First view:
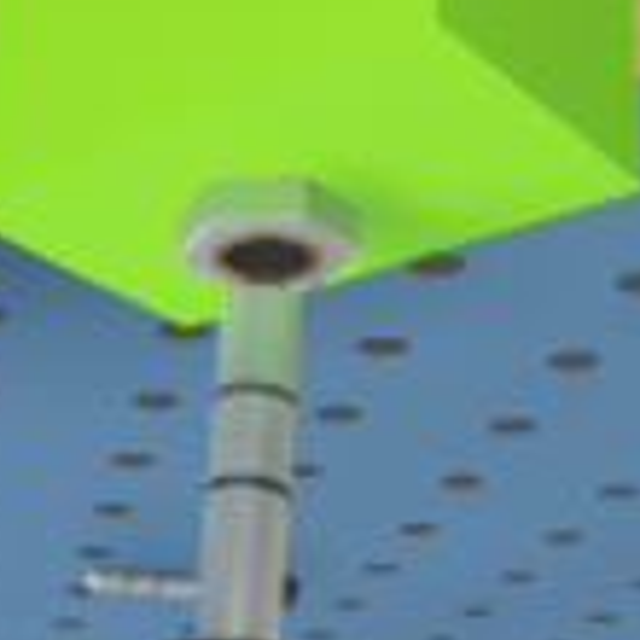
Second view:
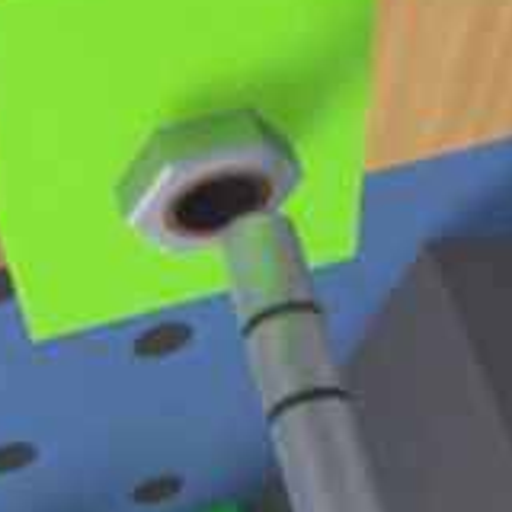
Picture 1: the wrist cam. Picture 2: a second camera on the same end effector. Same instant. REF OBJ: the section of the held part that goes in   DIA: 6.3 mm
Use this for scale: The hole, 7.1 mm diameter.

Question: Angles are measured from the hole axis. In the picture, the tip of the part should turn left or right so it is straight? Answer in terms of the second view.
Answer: left
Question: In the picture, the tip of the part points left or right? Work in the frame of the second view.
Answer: right
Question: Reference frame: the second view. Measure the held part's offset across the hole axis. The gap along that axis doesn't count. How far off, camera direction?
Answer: 3 mm too far from the camera.
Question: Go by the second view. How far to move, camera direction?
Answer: 3 mm toward the camera.
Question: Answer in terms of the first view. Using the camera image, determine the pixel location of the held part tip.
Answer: (264, 291)
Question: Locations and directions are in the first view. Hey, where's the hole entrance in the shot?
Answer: (266, 258)
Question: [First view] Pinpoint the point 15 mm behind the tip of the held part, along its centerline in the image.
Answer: (250, 469)
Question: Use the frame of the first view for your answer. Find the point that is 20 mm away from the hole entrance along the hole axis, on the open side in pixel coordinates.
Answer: (266, 504)
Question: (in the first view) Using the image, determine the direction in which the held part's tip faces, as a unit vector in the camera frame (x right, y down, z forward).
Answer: [0.07, -0.95, 0.32]
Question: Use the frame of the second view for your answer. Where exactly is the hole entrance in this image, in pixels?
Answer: (217, 203)
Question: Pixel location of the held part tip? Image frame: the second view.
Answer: (253, 224)
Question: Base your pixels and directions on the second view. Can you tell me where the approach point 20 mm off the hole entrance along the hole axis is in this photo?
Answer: (299, 419)
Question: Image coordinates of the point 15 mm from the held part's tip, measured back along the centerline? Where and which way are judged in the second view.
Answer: (302, 390)
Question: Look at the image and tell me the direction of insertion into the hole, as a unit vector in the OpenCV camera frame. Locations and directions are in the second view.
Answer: [-0.35, -0.84, 0.41]
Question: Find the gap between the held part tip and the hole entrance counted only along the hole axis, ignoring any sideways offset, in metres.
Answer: 0.001
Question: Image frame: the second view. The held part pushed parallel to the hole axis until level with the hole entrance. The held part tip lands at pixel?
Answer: (248, 210)
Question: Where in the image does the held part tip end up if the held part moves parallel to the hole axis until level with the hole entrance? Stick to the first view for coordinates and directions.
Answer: (264, 275)
